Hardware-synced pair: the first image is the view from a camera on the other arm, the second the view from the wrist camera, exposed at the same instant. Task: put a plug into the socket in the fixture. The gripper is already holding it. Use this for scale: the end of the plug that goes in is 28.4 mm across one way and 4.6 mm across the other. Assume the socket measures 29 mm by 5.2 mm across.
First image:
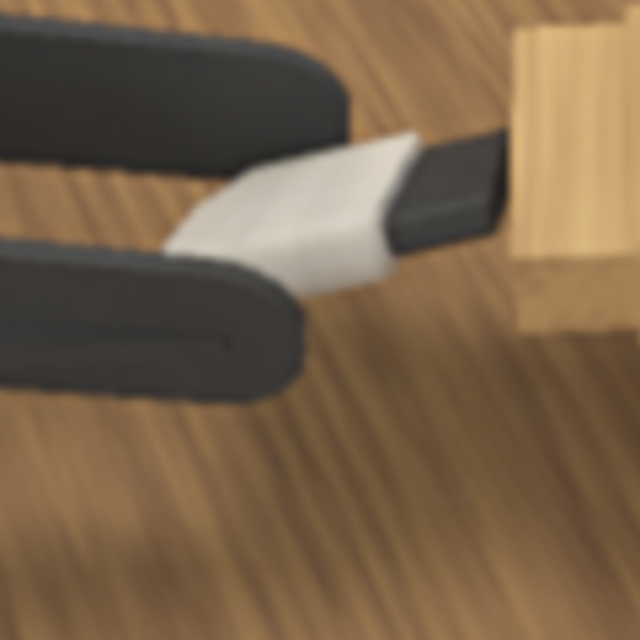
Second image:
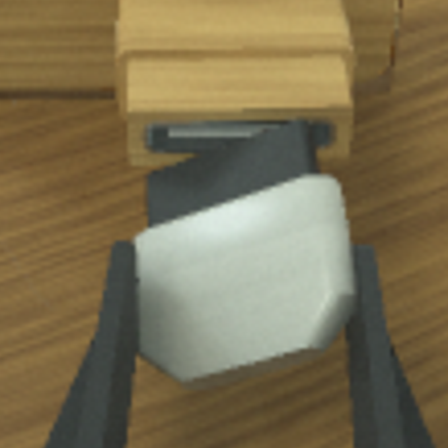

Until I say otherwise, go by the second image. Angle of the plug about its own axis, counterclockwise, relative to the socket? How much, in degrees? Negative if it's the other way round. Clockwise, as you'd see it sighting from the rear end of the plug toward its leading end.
28

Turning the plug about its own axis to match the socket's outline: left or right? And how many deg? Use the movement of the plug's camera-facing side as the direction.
28° right

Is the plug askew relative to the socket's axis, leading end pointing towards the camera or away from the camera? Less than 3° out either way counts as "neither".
towards

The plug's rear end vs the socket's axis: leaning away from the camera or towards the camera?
away

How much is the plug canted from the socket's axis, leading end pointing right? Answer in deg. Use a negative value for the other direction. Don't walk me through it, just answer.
-1

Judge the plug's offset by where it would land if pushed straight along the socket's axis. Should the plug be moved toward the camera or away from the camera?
toward the camera

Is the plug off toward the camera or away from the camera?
away from the camera

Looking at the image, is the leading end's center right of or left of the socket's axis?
left

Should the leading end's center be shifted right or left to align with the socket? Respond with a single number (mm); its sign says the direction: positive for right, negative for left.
2.2

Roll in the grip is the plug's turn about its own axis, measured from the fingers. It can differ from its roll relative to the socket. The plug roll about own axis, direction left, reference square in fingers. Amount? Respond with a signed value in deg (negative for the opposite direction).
26
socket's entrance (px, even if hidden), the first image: (517, 176)
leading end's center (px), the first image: (507, 177)
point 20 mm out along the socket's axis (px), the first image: (329, 185)
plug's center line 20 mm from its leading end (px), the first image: (330, 218)
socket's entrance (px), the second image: (240, 136)
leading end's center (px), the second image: (227, 152)
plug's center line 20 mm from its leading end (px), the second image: (239, 264)
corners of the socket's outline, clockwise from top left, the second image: (147, 126), (332, 122), (329, 146), (148, 150)
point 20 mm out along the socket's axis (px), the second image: (248, 231)
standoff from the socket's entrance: 1.3 mm
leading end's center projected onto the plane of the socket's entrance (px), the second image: (226, 147)
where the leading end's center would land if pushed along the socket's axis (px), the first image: (519, 177)

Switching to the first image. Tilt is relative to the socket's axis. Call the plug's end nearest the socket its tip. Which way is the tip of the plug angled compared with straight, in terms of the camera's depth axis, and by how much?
Toward the camera, 7°

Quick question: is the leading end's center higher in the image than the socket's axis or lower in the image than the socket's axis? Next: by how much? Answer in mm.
0.1 mm lower
